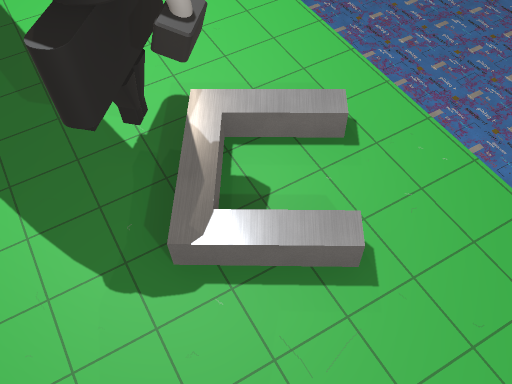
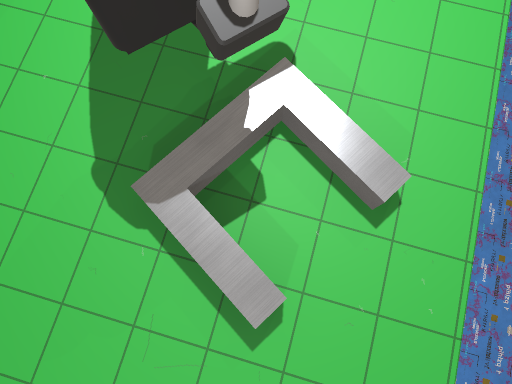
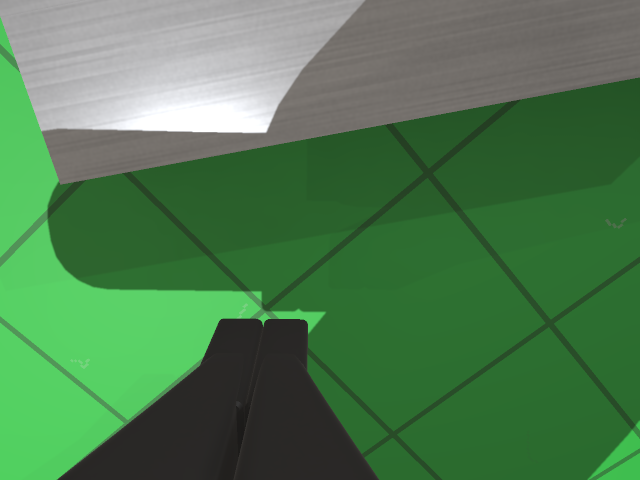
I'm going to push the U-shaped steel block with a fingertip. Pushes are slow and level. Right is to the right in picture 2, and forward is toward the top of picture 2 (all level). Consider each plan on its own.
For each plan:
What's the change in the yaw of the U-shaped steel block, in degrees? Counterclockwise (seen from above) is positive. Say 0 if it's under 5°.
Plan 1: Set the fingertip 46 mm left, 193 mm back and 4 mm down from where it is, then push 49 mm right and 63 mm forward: 0
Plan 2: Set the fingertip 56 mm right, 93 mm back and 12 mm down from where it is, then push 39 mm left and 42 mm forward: 10
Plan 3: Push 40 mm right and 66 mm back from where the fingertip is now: -15
